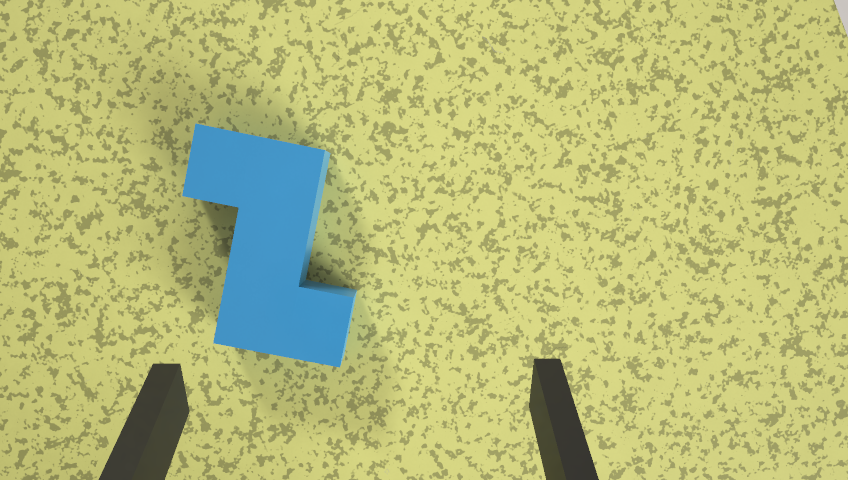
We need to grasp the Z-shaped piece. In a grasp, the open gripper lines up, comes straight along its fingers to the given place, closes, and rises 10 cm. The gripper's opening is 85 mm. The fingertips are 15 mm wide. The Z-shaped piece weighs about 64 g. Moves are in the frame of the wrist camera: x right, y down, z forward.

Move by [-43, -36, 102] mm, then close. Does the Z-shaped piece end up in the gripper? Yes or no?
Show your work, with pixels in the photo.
Open fingertips: [161, 239] and [381, 237]
Their height above the table: 11 mm
Way in: clear.
The fingers overlap it by 15 mm from their tips.
Width at the pads: 31 mm
Once gripped, the pads press on it head-on.
Weight: about 64 g
Center of mass: [273, 245]
The pads can hold that.
Answer: Yes
